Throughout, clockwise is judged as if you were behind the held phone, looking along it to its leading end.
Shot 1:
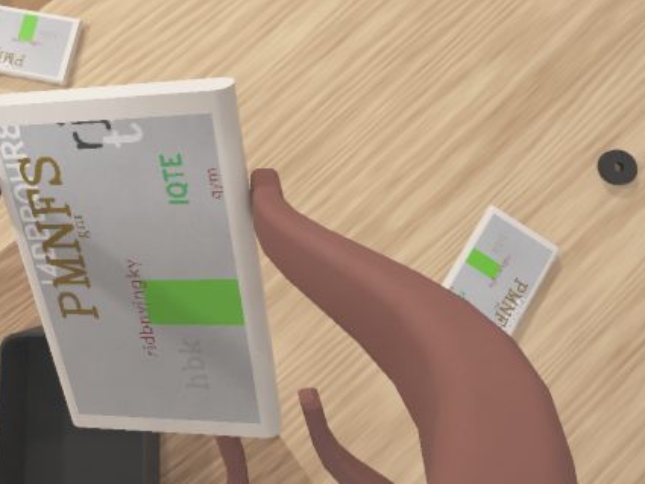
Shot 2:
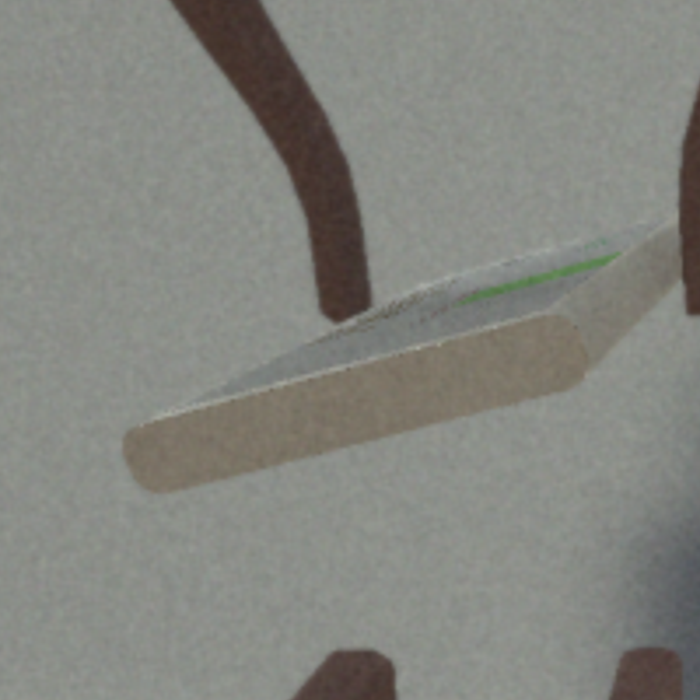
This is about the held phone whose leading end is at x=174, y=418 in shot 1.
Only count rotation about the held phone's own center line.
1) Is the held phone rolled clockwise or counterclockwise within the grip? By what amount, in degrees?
clockwise, 11.9 degrees

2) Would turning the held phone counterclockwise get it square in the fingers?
yes
